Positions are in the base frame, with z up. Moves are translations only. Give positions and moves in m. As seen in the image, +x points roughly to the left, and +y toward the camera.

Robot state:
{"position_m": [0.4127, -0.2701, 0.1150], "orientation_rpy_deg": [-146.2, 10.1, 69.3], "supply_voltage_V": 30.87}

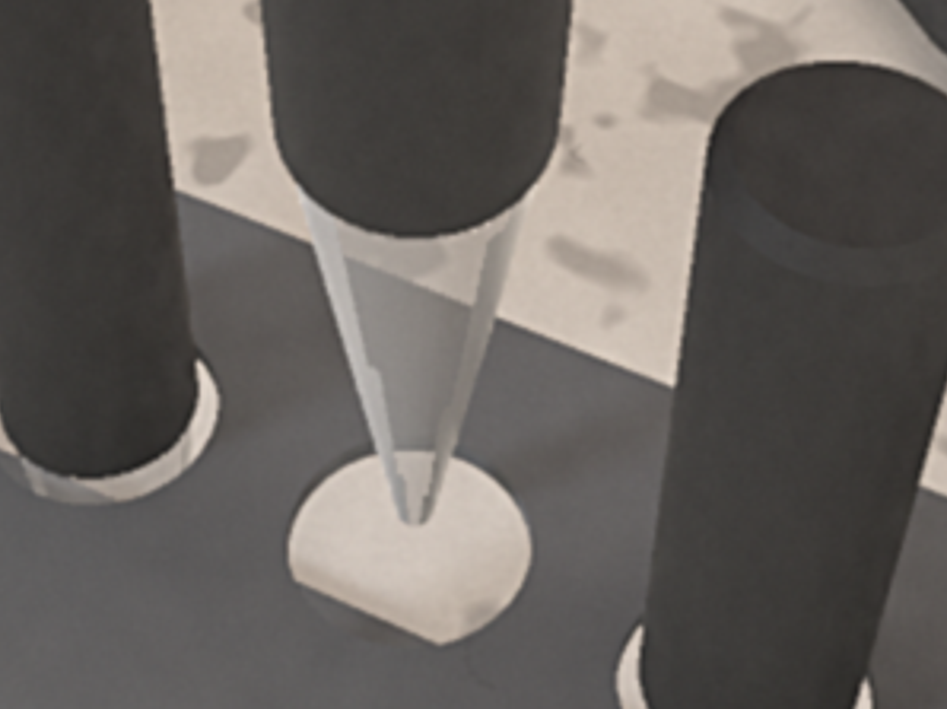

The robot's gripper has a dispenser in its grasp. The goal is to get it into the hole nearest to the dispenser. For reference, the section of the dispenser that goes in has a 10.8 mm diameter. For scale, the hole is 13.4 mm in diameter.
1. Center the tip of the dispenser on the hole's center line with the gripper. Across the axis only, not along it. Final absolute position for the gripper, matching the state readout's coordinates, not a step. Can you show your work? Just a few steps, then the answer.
Now at [0.4127, -0.2701, 0.1150]
Move by [0.0004, 0.0017, 0.0000]
x: 0.4127 + 0.0004 = 0.4131
y: -0.2701 + 0.0017 = -0.2684
z: 0.1150 + 0.0000 = 0.1150
Final answer: [0.4131, -0.2684, 0.1150]
